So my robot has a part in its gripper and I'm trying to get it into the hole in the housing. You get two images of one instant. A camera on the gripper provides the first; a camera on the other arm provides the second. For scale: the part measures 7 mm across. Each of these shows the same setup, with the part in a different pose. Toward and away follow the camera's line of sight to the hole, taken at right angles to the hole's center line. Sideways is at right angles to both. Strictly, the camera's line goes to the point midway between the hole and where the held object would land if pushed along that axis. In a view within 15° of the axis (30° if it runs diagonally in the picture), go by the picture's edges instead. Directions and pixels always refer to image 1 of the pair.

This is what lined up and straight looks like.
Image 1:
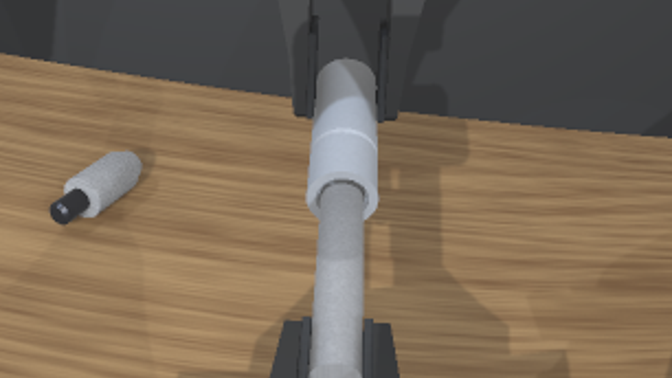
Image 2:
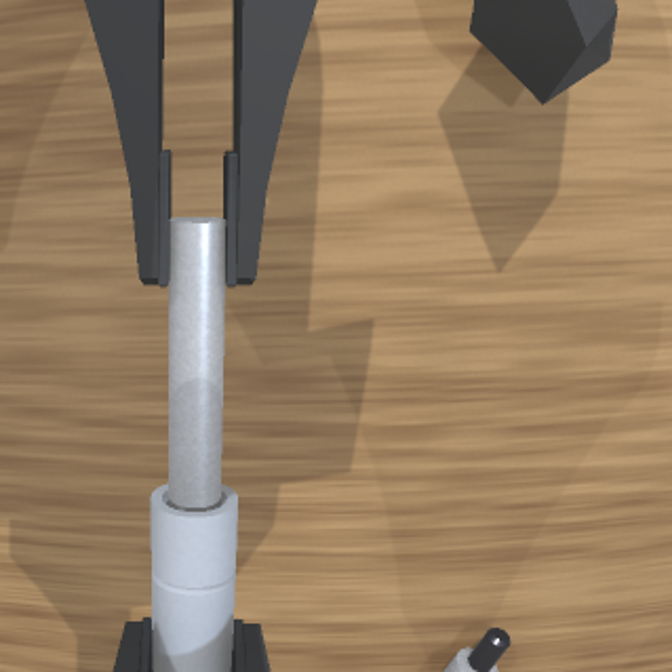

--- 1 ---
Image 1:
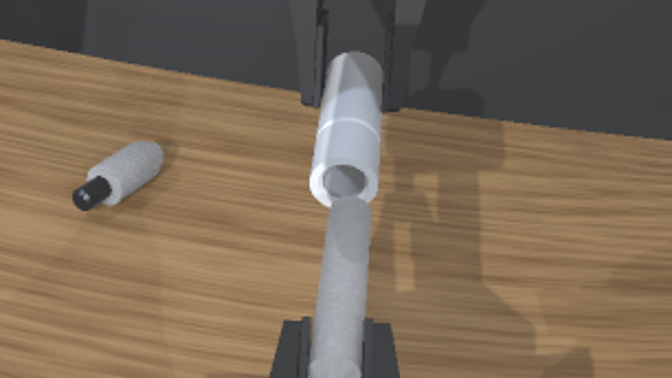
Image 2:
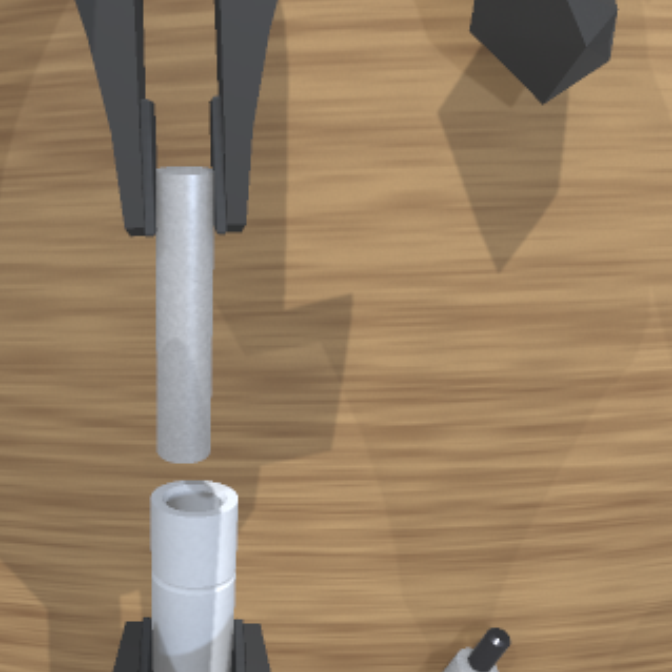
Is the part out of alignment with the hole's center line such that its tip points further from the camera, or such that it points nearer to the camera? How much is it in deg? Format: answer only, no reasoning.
further, 6°
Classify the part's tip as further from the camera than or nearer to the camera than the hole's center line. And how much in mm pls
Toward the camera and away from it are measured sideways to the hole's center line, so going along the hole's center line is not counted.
further, 1 mm

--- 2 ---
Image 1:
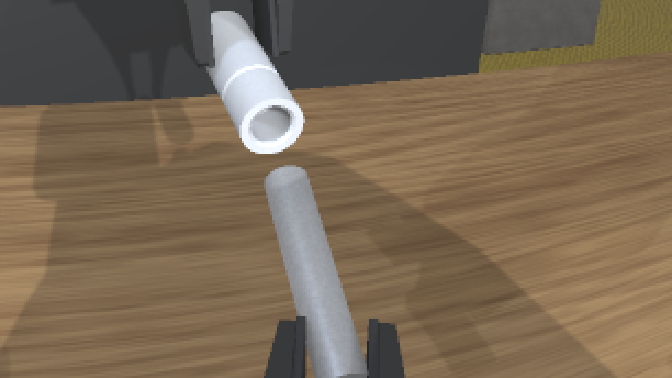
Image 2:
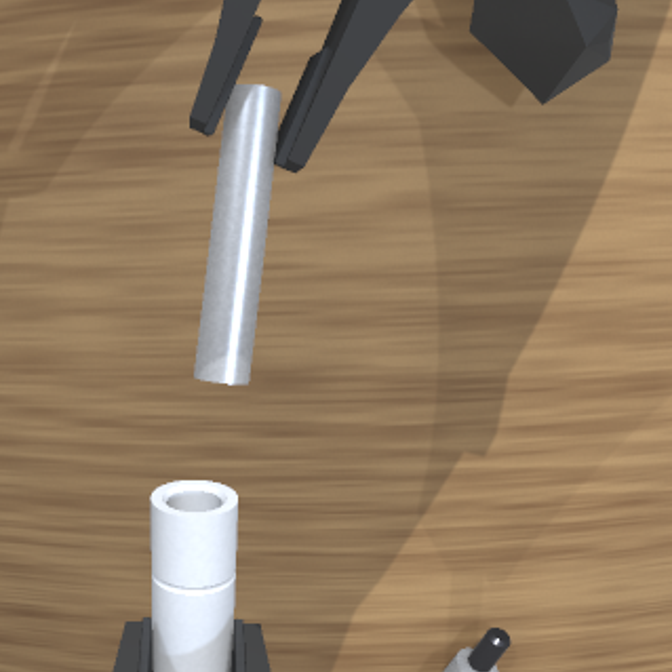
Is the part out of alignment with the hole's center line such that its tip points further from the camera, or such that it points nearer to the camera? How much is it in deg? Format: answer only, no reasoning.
nearer, 8°
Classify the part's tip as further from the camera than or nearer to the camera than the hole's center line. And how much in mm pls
nearer, 3 mm
